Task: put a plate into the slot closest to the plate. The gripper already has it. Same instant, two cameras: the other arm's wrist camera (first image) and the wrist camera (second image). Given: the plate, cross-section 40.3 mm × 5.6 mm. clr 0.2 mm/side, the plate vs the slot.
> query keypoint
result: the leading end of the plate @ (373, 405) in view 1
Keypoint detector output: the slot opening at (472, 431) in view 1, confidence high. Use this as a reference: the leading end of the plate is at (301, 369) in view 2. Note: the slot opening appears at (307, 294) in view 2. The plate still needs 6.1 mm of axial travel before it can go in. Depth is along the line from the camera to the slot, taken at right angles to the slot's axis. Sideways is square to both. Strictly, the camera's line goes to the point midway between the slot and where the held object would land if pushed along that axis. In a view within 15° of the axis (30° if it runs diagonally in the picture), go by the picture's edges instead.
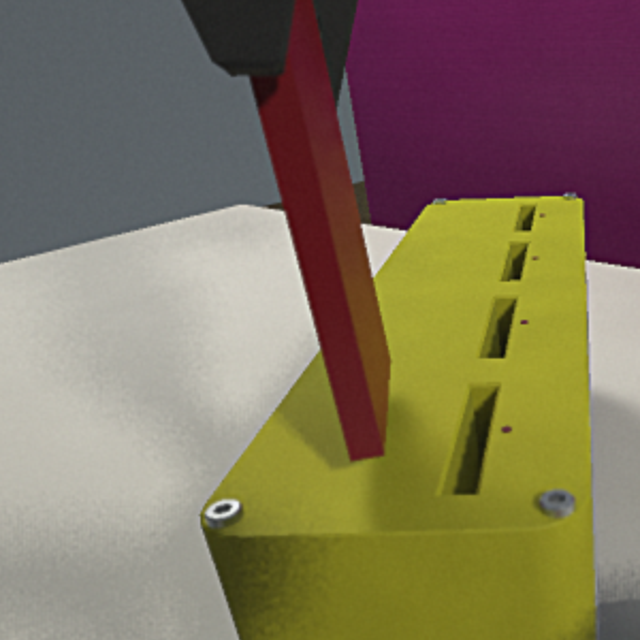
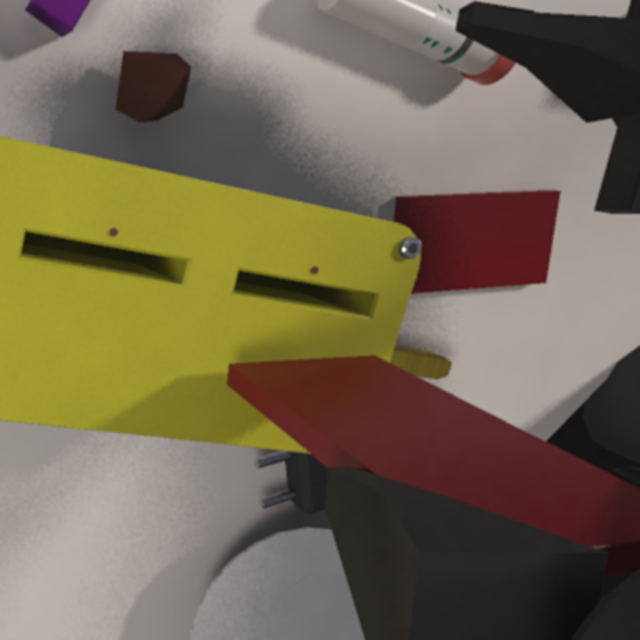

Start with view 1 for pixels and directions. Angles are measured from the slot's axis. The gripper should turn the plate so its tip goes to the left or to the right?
So the tip goes to the left.
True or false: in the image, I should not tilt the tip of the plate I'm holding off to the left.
False
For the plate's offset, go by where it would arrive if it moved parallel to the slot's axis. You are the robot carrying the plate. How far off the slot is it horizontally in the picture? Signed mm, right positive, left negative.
-17.3 mm
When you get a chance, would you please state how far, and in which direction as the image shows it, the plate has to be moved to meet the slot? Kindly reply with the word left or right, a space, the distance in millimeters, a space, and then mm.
right 17.3 mm
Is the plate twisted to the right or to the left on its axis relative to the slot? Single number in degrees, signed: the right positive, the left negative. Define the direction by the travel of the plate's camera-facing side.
11.1
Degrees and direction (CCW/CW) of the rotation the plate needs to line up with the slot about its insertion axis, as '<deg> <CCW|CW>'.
11.1 CW
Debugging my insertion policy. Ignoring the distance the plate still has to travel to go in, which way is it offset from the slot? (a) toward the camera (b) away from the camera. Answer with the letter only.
b
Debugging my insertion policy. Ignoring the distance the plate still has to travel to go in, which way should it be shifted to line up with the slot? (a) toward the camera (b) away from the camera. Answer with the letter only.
a
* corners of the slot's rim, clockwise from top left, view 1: (470, 384), (498, 383), (475, 492), (440, 493)
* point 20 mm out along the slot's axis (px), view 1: (461, 333)
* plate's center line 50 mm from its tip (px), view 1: (306, 122)
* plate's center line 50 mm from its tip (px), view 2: (459, 468)
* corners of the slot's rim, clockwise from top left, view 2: (239, 270), (376, 295), (370, 317), (233, 293)
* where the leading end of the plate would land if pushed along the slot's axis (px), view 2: (287, 361)
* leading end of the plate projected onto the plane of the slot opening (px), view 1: (378, 433)
